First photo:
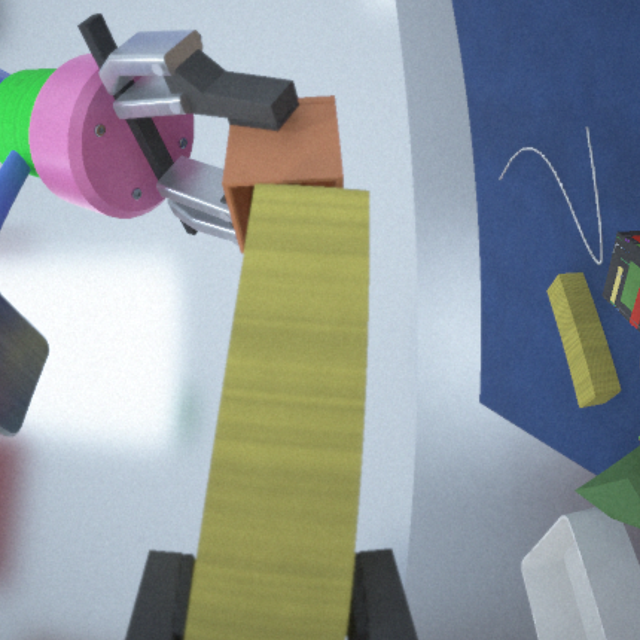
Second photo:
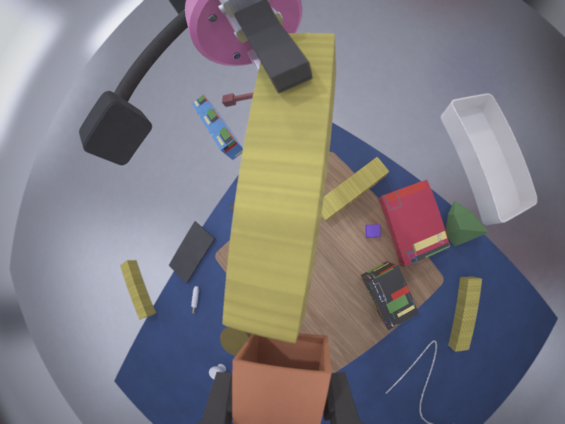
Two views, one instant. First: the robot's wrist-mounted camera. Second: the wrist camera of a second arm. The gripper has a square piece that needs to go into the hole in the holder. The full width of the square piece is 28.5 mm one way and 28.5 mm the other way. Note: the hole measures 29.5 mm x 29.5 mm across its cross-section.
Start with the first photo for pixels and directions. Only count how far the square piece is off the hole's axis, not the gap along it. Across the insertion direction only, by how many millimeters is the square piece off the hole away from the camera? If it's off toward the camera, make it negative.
-10.3 mm
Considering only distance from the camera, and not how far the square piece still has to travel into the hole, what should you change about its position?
Move it farther from the camera
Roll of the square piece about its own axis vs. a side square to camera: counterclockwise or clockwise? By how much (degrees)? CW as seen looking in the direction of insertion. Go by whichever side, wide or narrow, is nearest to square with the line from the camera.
Counterclockwise, 1.6°
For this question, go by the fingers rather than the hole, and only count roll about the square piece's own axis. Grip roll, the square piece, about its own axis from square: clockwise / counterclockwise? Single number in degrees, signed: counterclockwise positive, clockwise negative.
2.9
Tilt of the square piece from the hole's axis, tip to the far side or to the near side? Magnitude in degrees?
Near side, 4.3°
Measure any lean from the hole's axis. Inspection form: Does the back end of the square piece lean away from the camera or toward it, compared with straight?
The back end leans 4.3° away from the camera.
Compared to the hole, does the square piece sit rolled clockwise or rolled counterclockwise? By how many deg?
Clockwise, 3.9°
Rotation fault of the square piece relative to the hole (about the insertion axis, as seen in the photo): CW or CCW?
CW
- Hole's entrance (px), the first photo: [287, 219]
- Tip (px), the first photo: [311, 216]
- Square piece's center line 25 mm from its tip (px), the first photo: [304, 299]
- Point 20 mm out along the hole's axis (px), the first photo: [286, 275]
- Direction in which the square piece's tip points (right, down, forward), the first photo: [0.12, -0.82, 0.56]
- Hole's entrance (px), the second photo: [287, 347]
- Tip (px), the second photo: [267, 321]
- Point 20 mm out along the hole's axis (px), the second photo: [291, 301]
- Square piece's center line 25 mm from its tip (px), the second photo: [275, 266]
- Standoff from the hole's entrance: 7.5 mm
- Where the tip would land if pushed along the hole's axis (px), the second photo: [266, 337]
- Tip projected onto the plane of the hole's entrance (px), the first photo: [310, 195]
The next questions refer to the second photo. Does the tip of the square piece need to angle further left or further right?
Further right
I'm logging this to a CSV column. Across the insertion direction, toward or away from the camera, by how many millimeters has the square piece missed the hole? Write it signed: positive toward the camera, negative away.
-8.7
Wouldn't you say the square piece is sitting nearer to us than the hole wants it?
No
